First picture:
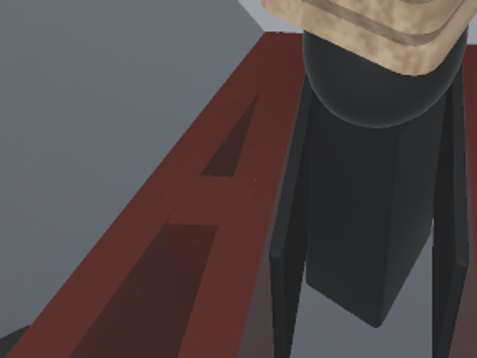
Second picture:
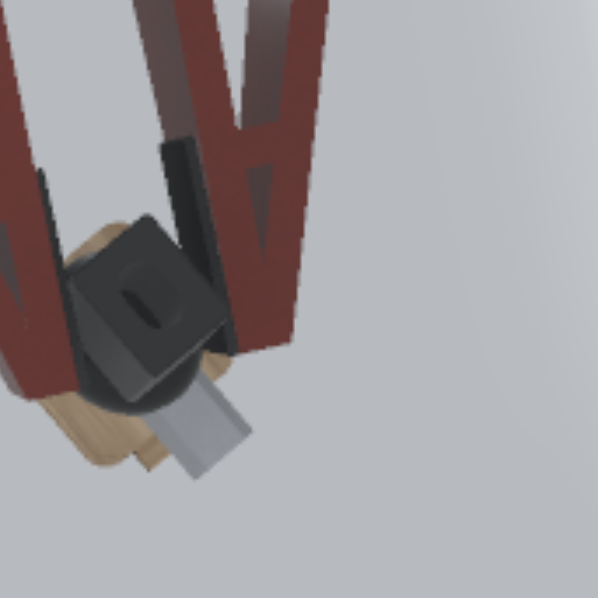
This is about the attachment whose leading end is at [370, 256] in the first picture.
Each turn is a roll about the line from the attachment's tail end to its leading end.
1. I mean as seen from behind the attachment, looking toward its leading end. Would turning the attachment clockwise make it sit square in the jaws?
No
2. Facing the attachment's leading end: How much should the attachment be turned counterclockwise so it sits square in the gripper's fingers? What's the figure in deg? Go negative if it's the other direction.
-28
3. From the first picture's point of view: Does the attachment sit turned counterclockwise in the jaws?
No
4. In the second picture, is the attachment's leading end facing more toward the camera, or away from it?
Toward
